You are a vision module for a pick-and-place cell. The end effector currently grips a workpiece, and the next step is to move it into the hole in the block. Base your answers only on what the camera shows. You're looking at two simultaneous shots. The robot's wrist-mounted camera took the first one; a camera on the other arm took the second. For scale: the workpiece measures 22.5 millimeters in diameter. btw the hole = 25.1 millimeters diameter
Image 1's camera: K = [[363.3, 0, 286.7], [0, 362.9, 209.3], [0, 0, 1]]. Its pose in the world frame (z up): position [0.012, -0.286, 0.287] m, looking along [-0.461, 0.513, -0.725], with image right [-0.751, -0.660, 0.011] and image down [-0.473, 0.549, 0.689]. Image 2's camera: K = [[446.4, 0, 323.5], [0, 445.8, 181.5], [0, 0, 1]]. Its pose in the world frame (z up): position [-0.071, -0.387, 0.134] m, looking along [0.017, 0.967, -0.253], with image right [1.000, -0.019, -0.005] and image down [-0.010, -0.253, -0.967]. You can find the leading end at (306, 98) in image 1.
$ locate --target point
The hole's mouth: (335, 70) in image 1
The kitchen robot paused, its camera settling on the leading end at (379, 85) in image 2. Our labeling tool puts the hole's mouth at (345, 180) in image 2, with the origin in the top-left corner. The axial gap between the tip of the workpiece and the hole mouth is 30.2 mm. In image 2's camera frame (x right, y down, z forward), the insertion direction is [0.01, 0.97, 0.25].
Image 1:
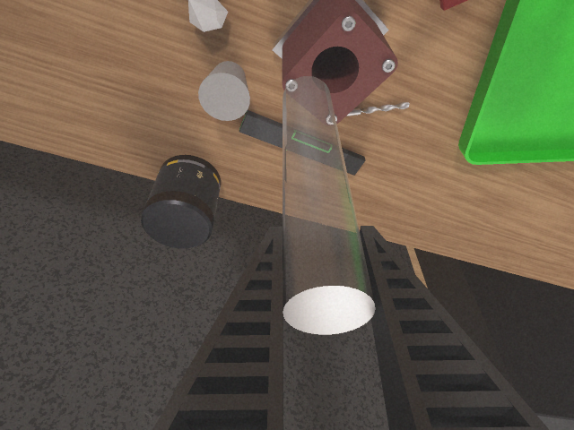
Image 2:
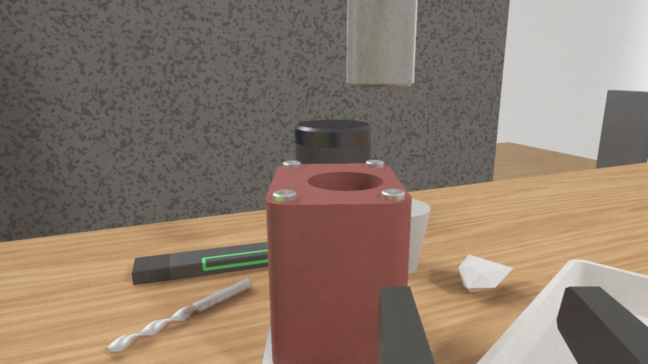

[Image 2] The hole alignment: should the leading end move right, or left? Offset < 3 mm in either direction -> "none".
left

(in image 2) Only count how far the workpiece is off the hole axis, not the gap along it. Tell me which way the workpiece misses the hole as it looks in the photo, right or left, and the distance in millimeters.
Right, 10.9 millimeters

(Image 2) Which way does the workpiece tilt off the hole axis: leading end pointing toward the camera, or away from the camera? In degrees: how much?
0°

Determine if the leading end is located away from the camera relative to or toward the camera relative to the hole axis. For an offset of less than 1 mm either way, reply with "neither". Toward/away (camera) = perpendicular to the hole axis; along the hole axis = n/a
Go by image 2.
away

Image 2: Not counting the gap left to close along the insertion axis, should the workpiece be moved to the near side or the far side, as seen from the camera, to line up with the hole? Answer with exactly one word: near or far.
near
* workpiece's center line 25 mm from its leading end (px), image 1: (309, 126)
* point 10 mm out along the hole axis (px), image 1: (337, 78)
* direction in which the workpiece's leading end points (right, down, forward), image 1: [-0.01, -0.69, 0.72]
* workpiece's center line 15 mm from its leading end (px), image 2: (381, 39)
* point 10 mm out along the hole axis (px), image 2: (345, 150)
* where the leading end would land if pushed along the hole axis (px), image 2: (377, 172)
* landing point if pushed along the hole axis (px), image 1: (303, 71)

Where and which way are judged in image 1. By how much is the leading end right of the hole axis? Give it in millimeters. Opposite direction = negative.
-16.3
